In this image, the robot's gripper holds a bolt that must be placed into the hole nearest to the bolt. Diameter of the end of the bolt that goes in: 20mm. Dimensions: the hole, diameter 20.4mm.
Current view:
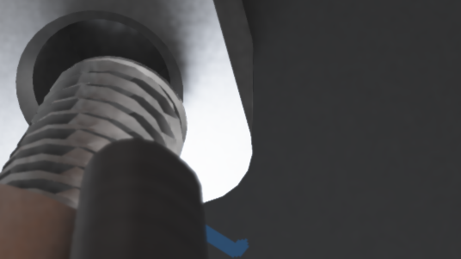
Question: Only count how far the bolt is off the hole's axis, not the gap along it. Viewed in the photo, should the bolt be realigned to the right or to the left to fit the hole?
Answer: Left
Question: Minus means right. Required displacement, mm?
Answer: 3.9 mm
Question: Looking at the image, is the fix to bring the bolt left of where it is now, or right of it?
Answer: The fix is to bring it left.
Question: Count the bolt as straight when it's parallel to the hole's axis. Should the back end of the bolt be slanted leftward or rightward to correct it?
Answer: It should be slanted rightward.
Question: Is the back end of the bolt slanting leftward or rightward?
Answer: It slants leftward.
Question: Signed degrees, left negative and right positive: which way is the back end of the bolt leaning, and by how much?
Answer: -4°
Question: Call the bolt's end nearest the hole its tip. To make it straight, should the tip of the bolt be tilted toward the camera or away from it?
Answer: The tip should be tilted 11° away from the camera.
